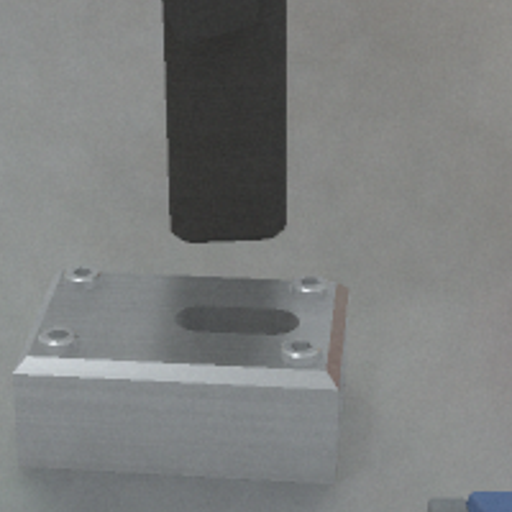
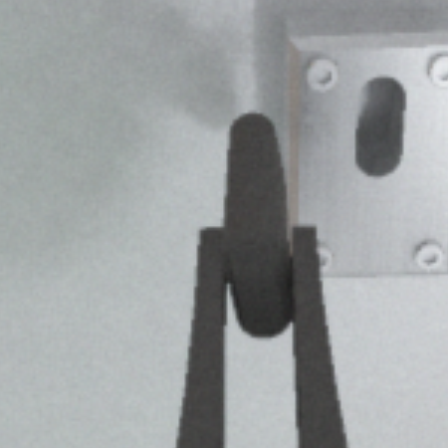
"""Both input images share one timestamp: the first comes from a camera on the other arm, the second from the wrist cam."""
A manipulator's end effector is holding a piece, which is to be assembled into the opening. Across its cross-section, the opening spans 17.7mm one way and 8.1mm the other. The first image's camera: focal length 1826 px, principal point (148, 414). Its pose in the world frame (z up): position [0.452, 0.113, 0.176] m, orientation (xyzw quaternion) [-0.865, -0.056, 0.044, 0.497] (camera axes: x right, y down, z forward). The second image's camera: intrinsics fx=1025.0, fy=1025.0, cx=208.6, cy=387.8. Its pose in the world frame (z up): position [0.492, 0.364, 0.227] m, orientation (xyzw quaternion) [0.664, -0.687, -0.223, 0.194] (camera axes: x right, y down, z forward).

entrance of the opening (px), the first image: (237, 320)
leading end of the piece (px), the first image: (228, 234)
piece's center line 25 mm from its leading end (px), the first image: (225, 74)
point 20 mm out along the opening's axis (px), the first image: (237, 189)
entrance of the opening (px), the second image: (380, 128)
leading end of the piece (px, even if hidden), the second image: (258, 159)
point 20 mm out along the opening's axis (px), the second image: (394, 174)
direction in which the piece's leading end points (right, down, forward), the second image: [0.04, -0.58, 0.81]
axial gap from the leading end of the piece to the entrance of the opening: 0.0037 m
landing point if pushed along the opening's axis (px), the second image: (257, 151)
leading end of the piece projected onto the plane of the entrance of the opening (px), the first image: (228, 256)

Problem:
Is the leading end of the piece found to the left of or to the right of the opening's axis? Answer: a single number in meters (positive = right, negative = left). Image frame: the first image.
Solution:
-0.0013

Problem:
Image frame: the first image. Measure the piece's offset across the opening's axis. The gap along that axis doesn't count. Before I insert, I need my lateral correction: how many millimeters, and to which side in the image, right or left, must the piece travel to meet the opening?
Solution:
1.3 mm, right

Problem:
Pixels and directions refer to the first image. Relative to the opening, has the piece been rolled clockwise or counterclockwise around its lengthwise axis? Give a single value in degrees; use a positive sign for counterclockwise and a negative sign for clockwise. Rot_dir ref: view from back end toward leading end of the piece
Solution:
10.0

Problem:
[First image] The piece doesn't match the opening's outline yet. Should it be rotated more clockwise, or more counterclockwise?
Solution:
It should be rotated more clockwise.

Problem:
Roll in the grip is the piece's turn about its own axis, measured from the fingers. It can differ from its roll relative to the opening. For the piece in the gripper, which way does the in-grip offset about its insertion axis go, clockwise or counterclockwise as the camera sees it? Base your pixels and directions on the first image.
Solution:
counterclockwise

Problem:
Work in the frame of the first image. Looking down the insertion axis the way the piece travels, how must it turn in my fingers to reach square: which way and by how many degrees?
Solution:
Clockwise, 10.0 degrees

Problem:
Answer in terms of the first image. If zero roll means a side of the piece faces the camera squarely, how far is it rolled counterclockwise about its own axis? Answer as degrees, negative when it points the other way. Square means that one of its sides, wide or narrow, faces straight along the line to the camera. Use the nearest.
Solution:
3.7

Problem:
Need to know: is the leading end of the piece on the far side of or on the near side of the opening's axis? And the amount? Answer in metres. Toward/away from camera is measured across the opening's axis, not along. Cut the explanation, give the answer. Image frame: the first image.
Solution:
far side, 0.0210 m

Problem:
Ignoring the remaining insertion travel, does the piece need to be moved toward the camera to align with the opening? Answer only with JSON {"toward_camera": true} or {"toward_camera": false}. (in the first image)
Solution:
{"toward_camera": true}
